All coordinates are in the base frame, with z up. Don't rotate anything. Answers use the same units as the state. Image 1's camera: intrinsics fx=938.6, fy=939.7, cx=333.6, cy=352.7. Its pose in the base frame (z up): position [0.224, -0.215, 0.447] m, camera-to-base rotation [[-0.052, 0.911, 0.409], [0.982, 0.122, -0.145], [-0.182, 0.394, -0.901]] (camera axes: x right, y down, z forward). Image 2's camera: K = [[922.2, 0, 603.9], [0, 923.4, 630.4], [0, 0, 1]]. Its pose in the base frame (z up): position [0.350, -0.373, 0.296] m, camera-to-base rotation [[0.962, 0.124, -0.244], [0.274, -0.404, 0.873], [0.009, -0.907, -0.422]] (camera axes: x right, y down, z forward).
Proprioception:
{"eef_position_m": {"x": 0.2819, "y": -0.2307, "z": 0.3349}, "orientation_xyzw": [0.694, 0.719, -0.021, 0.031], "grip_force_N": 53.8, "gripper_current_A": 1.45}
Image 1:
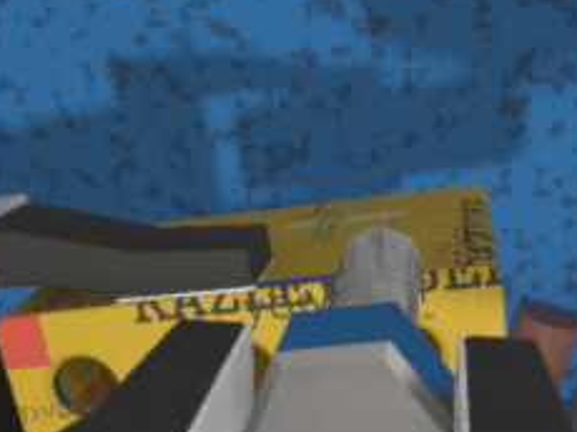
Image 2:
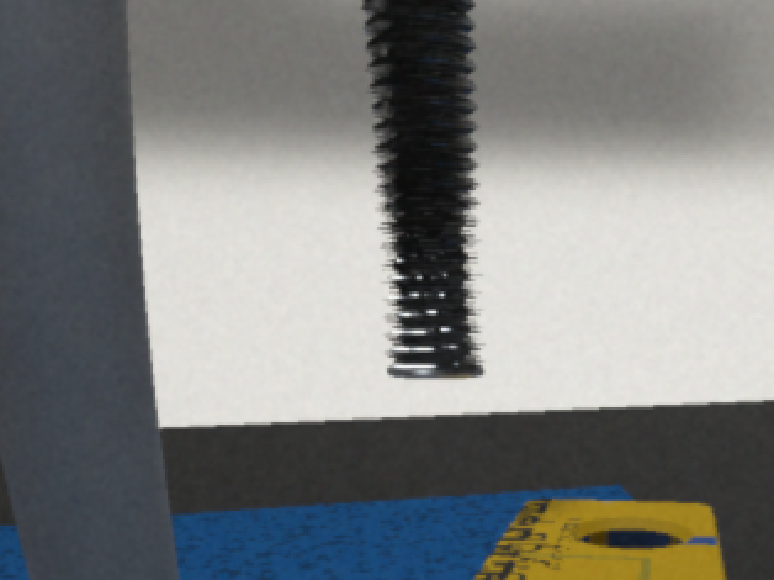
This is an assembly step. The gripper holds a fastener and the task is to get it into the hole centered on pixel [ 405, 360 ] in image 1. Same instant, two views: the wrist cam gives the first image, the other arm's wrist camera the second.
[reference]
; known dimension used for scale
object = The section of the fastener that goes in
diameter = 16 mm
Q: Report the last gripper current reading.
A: 1.45 A
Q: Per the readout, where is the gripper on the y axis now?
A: -0.2307
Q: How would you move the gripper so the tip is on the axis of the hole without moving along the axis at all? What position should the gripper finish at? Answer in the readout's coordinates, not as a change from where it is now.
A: {"x": 0.3130, "y": -0.2243, "z": 0.3349}
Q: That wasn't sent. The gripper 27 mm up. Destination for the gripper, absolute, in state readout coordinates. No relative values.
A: {"x": 0.2819, "y": -0.2307, "z": 0.3619}
